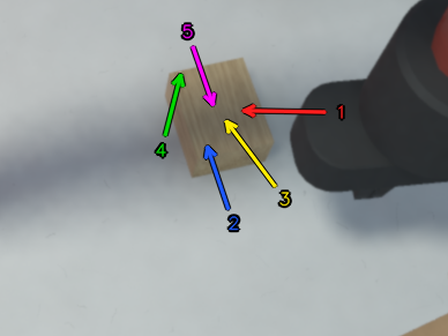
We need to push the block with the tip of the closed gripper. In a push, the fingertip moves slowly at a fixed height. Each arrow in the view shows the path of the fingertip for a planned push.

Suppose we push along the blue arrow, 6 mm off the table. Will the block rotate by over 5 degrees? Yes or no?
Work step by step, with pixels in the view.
The push goes from (228, 208) to (207, 147).
In the view, it goes mostly up.
The center of mass is at (217, 117). Projected to the push's height, it's at (215, 124).
The push's line passes left of the center of mass.
Pushing up, left of the center of mass, turns it clockwise.
Answer: Yes
